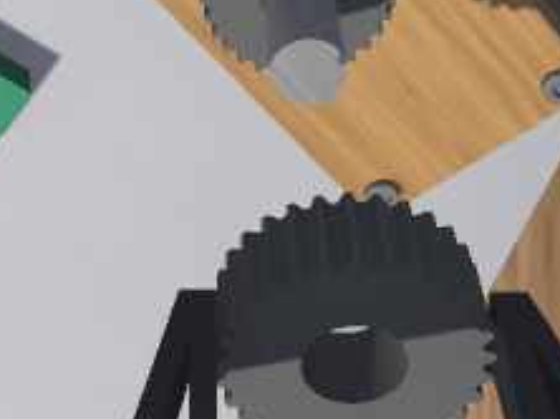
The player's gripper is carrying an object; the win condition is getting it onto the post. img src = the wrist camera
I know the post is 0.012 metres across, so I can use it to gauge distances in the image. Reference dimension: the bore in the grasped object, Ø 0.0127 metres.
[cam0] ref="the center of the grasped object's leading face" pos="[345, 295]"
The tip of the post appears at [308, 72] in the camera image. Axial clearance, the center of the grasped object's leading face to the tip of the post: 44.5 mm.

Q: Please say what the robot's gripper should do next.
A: Move the object 1.1 mm left and 4.9 mm closer to the camera. Then push it straight on.
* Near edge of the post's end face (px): [303, 39]
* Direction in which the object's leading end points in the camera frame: [0.03, -0.54, 0.84]
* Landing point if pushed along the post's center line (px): [318, 97]
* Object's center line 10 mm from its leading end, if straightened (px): [353, 353]
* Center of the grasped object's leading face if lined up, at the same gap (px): [333, 267]
